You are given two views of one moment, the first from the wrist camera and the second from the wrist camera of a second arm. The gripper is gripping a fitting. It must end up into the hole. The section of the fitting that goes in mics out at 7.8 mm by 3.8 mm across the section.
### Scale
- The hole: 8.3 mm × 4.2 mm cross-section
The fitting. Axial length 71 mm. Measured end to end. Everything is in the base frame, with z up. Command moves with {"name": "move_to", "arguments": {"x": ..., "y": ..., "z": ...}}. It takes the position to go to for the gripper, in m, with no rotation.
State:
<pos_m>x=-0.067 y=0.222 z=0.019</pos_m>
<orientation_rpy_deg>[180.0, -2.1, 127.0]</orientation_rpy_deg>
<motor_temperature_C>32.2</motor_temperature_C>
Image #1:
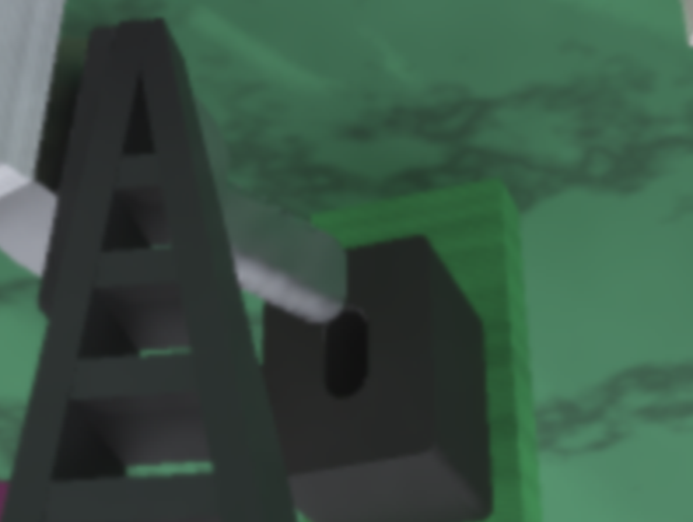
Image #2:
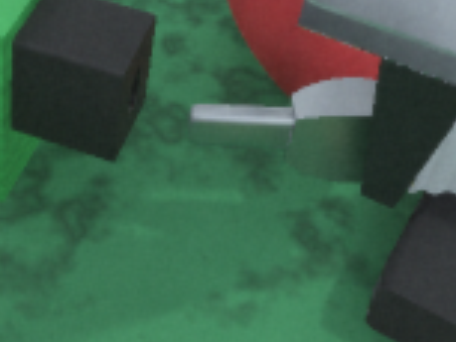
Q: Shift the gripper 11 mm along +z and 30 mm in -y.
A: {"name": "move_to", "arguments": {"x": -0.067, "y": 0.192, "z": 0.030}}
